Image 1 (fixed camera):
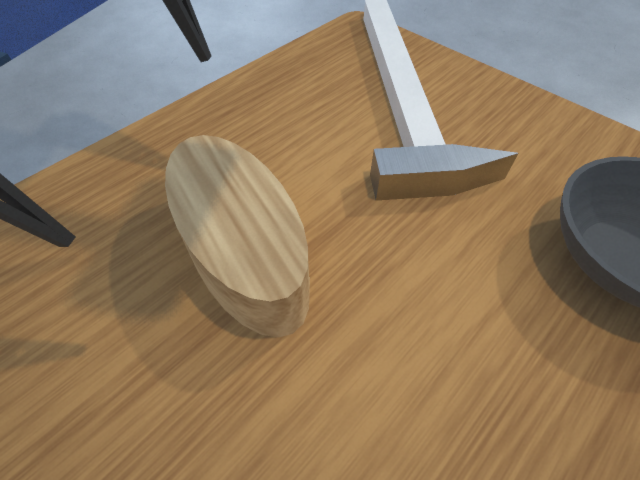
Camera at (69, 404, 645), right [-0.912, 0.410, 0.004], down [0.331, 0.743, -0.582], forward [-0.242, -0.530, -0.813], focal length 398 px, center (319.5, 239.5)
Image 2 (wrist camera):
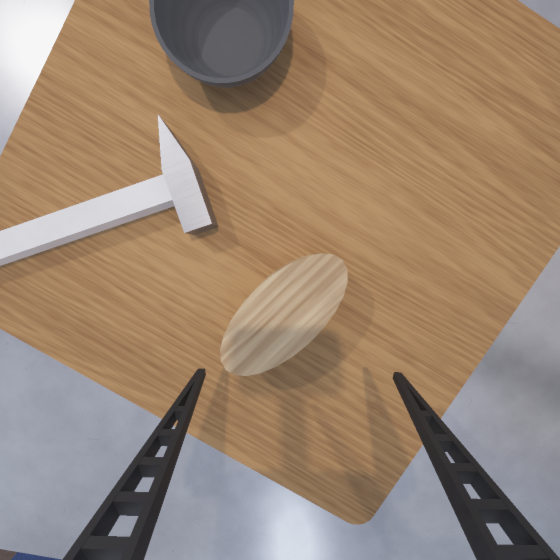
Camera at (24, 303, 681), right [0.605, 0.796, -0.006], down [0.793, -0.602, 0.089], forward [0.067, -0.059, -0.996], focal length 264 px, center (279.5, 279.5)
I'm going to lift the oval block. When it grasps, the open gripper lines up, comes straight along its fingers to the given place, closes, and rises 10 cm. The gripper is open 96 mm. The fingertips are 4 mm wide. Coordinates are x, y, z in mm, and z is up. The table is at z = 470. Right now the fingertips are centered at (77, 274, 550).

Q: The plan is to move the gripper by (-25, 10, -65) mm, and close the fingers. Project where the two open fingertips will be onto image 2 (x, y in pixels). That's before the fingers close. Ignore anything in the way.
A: (220, 300) and (348, 302)

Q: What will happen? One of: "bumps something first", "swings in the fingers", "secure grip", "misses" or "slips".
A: secure grip
